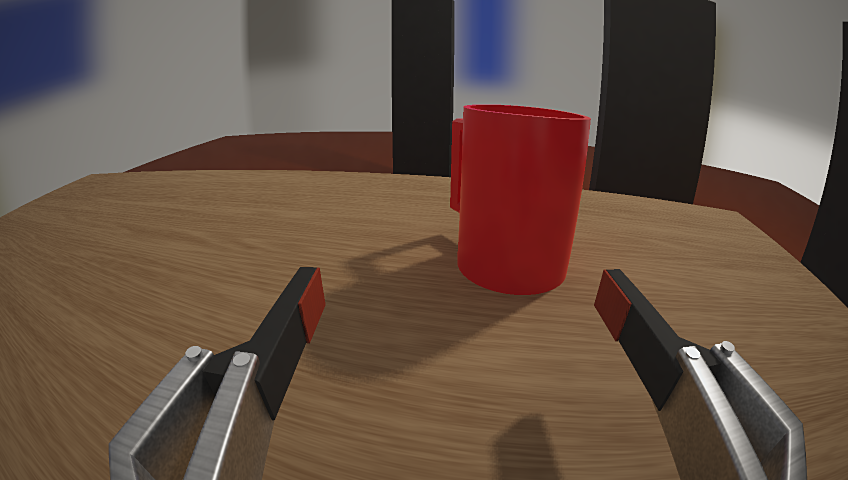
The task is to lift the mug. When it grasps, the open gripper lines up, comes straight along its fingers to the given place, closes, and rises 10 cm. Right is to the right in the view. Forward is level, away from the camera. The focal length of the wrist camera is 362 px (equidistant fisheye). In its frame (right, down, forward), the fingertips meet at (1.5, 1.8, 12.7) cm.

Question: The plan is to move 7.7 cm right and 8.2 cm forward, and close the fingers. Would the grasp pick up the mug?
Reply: No.

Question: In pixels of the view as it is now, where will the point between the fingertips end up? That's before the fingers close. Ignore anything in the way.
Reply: (579, 211)

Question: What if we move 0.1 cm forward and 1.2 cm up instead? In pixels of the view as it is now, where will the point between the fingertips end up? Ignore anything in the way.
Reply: (467, 258)

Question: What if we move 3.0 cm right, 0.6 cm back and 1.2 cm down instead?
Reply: (545, 322)

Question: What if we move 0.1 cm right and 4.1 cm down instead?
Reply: (461, 370)

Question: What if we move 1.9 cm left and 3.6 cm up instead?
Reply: (409, 191)
